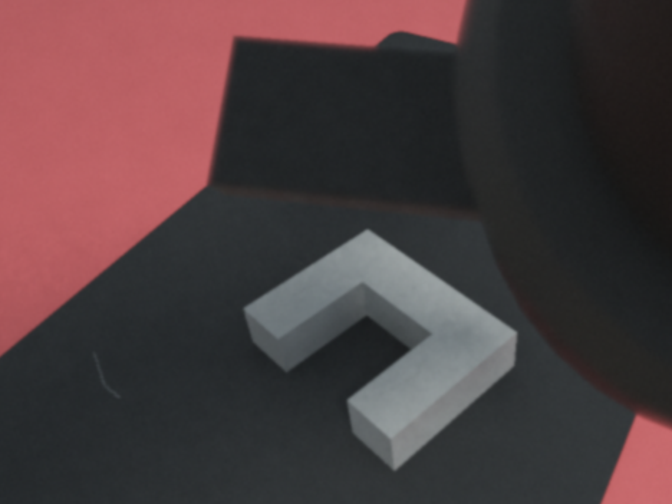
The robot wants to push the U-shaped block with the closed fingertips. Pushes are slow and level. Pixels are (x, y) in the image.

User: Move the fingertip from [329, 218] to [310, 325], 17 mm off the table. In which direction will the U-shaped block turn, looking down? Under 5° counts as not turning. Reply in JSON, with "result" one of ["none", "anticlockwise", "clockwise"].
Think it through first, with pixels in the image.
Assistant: In the image, it goes mostly down.
The center of mass is at [389, 330]. Projected to the push's height, it's at [388, 320].
The push's line passes left of the center of mass.
Pushing down, left of the center of mass, turns it counterclockwise.
Answer: {"result": "anticlockwise"}
